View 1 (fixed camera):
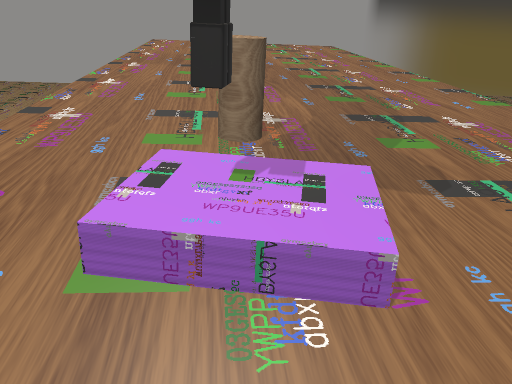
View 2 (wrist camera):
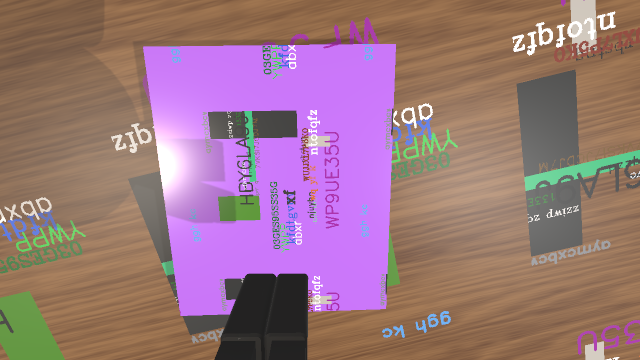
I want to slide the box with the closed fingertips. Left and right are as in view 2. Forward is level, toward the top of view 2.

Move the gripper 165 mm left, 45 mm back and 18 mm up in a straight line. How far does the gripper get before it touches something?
All the way
